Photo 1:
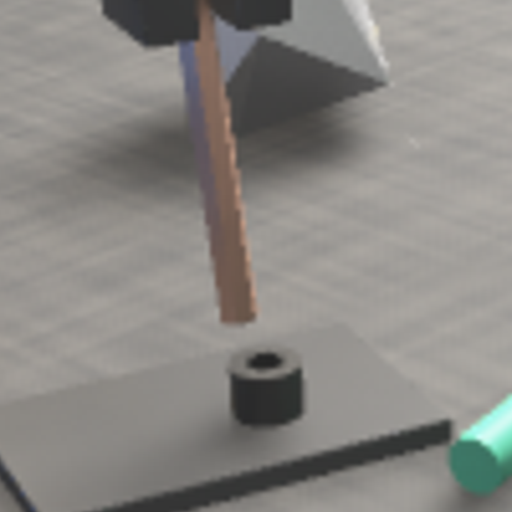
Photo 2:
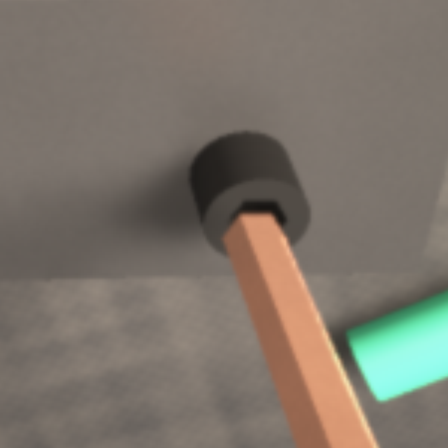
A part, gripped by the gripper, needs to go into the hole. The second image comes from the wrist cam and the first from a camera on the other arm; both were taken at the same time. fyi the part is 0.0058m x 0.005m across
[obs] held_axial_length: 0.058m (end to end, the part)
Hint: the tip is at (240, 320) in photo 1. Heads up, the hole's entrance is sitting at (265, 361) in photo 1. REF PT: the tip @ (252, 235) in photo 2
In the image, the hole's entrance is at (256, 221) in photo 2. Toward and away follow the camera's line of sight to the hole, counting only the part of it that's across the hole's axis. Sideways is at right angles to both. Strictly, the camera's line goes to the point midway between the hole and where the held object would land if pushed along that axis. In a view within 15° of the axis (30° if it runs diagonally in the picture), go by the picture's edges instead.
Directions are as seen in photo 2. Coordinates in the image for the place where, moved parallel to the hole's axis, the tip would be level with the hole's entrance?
(239, 196)
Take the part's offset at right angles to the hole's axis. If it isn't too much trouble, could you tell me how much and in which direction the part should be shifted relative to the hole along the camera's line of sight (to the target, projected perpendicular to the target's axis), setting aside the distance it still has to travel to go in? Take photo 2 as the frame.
3.8 mm away from the camera
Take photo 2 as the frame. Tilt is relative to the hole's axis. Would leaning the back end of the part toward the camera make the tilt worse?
Yes
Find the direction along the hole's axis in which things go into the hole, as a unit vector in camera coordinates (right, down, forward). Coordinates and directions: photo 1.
[0.06, 0.85, 0.52]
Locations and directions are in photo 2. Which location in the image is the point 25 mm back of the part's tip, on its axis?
(325, 419)
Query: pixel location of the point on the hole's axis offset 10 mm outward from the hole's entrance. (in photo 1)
(261, 298)
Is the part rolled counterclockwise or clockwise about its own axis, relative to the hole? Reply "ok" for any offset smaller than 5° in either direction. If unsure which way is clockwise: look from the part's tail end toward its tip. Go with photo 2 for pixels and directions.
ok
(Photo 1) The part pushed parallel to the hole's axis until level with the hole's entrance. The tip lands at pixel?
(242, 356)
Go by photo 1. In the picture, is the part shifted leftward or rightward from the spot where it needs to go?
It's shifted leftward.
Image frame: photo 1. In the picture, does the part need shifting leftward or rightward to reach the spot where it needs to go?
It needs shifting rightward.
